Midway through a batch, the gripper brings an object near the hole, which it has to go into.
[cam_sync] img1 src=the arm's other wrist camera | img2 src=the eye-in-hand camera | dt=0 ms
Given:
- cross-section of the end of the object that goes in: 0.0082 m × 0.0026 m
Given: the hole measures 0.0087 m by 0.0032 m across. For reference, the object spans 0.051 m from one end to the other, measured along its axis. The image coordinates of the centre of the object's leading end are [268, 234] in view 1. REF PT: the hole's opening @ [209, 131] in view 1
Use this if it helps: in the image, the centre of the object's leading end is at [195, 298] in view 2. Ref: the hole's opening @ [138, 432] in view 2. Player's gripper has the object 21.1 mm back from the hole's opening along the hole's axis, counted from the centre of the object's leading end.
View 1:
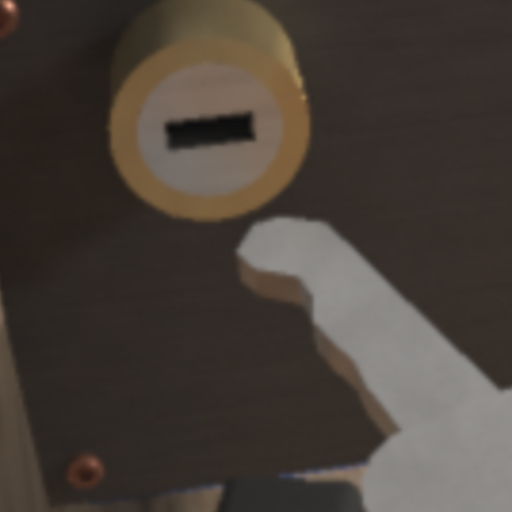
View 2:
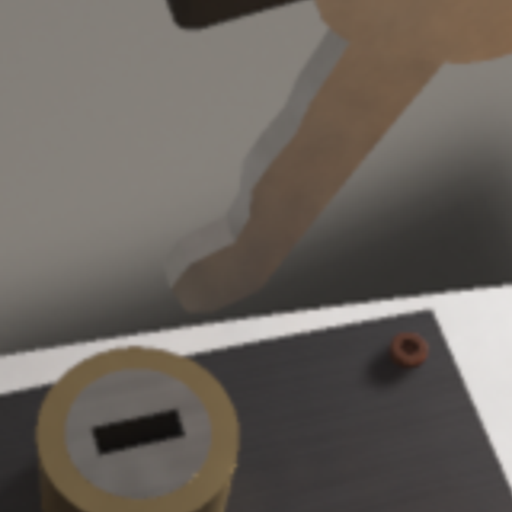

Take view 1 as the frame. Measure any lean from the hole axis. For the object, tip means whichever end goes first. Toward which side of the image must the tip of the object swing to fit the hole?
Right

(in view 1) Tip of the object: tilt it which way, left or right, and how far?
19.2° to the right

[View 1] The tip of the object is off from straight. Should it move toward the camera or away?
away

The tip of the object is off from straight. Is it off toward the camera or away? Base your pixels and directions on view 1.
toward

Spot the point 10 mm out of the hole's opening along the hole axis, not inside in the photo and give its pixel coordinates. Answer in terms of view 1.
[216, 177]

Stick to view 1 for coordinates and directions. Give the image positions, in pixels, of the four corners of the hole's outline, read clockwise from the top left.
[163, 121], [252, 110], [255, 140], [167, 151]

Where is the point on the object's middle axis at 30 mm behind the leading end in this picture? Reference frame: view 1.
[452, 427]

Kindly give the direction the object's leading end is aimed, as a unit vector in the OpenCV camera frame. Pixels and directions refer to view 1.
[-0.56, -0.45, 0.70]

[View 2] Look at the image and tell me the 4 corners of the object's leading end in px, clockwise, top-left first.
[178, 284], [204, 285], [212, 311], [186, 311]

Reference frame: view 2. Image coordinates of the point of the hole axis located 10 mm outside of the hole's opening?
[143, 376]

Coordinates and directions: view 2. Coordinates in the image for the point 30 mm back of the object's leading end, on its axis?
[391, 38]

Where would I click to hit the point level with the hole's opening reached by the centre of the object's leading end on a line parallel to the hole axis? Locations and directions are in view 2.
[176, 425]

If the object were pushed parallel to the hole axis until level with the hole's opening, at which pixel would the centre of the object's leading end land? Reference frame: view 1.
[248, 128]
